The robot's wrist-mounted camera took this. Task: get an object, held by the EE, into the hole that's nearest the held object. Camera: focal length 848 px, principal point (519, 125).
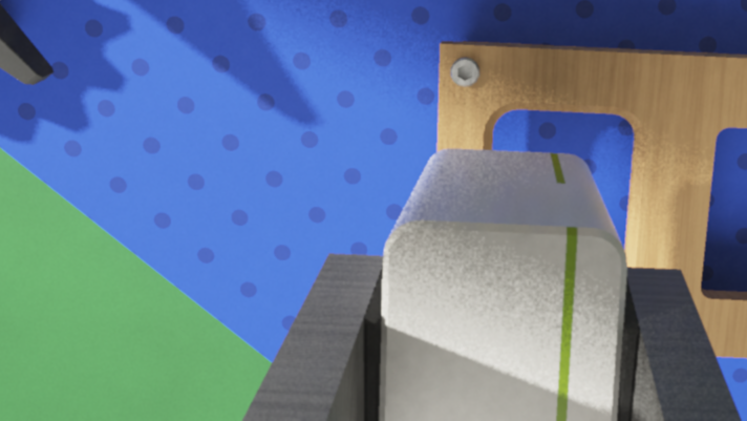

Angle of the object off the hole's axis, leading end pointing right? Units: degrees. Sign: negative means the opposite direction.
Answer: -0.6

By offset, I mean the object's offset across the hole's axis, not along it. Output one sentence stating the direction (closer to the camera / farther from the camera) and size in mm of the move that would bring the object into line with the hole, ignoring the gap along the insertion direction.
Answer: Move it 3.8 mm farther from the camera.

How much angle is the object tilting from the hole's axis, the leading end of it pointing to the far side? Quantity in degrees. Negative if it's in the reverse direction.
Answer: +4.8

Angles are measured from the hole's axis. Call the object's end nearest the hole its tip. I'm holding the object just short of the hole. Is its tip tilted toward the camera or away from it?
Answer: Away from the camera.

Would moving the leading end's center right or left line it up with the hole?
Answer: right

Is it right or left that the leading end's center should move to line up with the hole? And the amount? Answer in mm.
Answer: 11.3 mm right
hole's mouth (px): (560, 208)
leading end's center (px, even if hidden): (504, 262)
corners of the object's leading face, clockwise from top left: (431, 151), (587, 158), (574, 368), (424, 362)
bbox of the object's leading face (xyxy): [424, 151, 587, 368]
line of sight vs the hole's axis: 19.2°
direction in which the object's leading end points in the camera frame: [-0.01, -0.15, 0.99]
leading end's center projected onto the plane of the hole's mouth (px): (507, 193)
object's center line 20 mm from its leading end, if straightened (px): (501, 314)
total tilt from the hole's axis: 4.8°
